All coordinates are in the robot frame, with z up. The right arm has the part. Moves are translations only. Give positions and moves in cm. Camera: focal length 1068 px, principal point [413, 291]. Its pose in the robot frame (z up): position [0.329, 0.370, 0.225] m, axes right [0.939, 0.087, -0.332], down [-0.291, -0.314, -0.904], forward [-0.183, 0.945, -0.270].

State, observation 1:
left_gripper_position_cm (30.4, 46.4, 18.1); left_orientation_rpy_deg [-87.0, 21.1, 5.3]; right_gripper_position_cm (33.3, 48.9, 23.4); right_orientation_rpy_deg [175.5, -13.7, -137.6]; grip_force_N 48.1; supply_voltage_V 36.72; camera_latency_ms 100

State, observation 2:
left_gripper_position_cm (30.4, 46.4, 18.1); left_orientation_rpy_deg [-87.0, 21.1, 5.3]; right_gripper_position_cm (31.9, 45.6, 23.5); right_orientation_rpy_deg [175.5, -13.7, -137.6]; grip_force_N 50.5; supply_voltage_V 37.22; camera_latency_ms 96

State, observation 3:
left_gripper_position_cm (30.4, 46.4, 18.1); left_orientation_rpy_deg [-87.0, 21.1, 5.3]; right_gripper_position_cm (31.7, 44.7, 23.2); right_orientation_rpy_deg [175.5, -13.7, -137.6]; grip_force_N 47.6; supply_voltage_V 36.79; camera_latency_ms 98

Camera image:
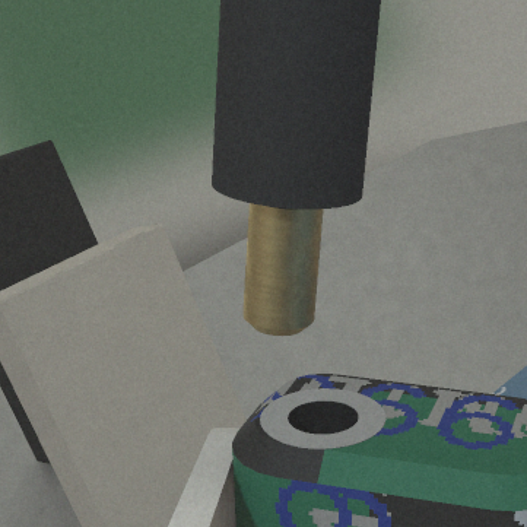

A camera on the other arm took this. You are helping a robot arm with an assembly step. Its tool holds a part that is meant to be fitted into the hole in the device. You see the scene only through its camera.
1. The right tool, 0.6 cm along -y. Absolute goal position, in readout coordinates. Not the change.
(31.7, 44.1, 23.2)
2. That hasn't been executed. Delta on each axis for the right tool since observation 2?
(-0.2, -0.9, -0.3)
